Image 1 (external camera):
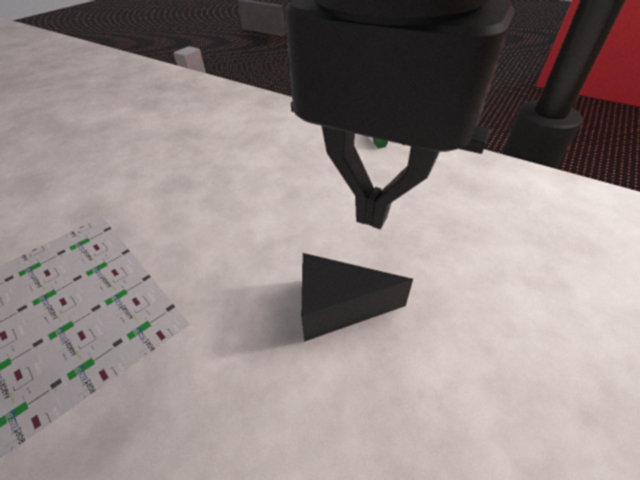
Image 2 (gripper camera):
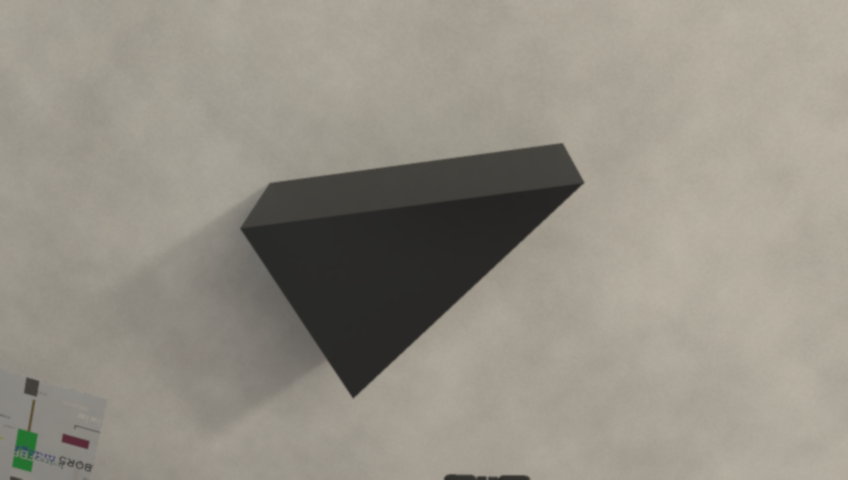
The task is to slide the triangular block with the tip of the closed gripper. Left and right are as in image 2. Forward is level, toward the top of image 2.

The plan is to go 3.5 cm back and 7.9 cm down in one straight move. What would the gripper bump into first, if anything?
Nothing
